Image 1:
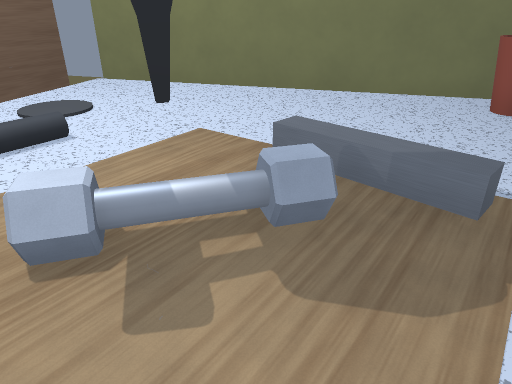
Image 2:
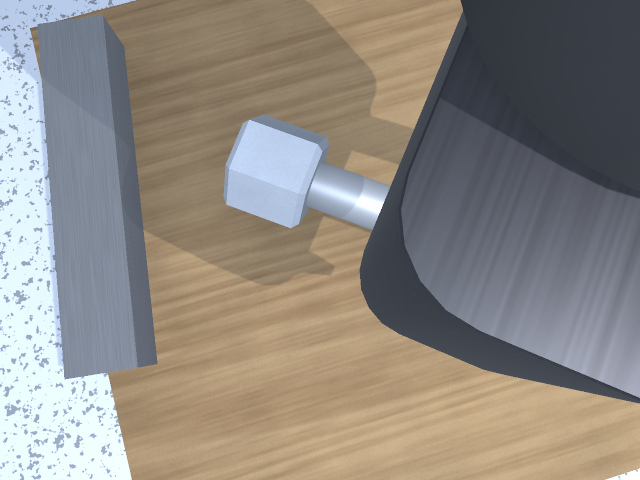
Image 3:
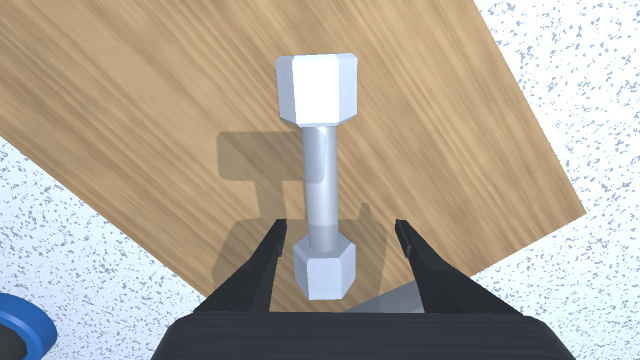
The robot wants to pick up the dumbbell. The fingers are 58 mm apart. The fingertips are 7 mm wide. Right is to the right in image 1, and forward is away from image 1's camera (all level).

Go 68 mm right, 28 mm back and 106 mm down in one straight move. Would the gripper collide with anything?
Yes.
